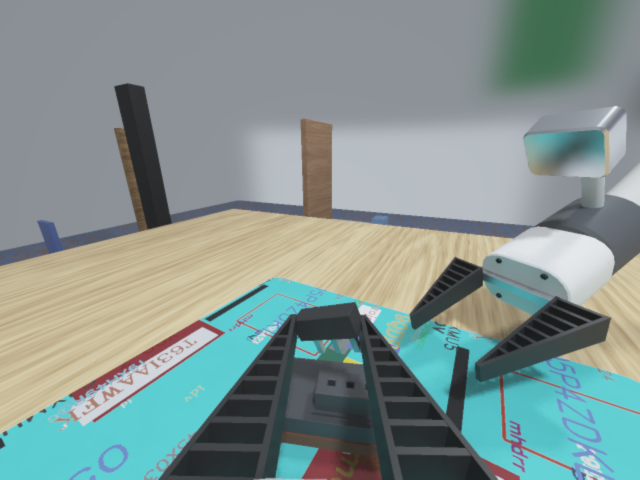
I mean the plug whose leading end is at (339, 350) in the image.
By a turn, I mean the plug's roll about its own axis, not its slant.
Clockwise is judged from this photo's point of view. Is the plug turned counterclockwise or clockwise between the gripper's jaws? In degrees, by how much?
Clockwise, 22.5°

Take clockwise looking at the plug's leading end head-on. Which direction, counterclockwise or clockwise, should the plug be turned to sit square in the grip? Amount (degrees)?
Clockwise, 22.5°
